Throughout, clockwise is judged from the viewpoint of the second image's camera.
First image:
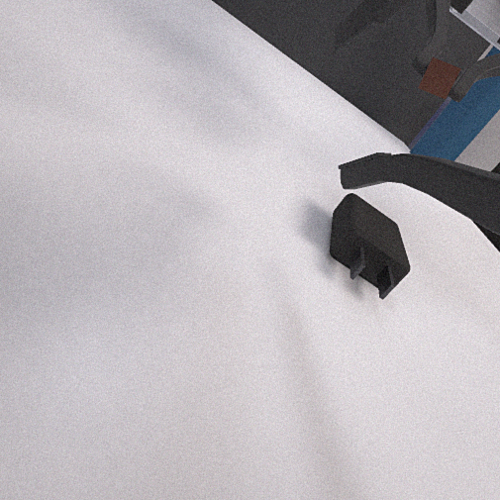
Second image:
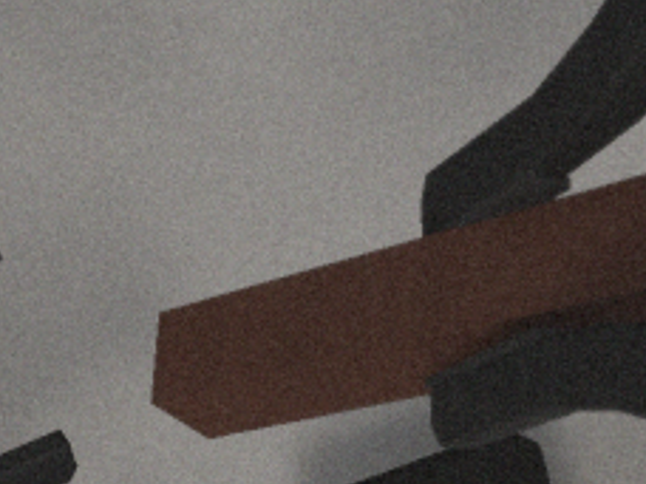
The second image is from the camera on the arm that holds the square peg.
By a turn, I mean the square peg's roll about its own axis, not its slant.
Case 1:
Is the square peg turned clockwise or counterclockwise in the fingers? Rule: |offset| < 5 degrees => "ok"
clockwise

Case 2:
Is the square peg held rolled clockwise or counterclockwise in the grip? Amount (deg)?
14 degrees clockwise

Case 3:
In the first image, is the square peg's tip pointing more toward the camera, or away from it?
toward
